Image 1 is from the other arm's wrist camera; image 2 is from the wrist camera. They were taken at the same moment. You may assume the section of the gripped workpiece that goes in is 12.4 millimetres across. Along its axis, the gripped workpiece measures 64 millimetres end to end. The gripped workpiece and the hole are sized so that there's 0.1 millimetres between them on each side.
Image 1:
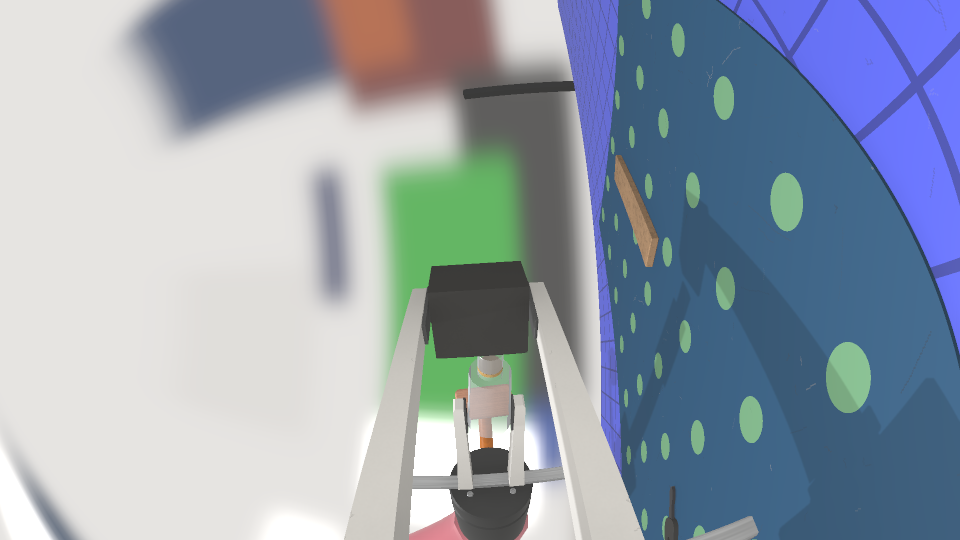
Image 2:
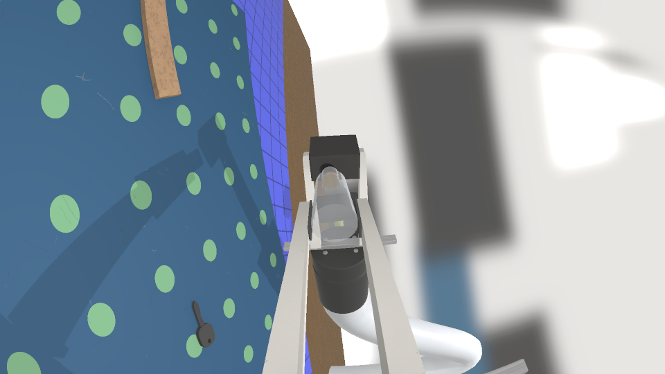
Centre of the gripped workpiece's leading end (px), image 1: [490, 351]
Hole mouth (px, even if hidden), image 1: [494, 341]
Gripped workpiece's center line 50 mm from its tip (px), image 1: [489, 407]
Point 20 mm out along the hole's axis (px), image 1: [495, 373]
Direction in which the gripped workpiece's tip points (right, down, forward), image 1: [-0.01, -0.80, -0.60]
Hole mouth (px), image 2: [327, 170]
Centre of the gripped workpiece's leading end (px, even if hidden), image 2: [329, 173]
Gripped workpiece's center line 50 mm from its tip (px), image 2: [333, 210]
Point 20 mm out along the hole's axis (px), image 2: [327, 186]
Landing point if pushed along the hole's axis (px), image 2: [329, 168]
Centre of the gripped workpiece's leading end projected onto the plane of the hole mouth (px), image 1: [490, 340]

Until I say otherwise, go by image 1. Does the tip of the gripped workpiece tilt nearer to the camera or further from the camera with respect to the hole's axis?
Nearer

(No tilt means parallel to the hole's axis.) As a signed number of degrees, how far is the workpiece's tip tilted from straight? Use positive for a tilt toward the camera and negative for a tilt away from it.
+10°

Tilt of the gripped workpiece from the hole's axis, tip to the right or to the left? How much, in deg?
Right, 2°

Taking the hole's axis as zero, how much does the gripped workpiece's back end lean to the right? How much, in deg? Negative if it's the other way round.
-2

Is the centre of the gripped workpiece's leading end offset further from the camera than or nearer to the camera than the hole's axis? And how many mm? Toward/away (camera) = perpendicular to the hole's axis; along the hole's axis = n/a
Further, 0.8 mm

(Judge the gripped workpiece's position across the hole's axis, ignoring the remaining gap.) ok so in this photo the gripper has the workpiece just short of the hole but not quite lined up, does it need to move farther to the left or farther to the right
farther to the right

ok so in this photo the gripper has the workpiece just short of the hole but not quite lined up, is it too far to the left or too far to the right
too far to the left

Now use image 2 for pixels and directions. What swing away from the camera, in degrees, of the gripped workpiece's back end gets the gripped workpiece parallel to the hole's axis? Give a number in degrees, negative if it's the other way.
11

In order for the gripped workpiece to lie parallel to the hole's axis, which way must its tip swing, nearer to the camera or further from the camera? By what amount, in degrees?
Nearer, 11°
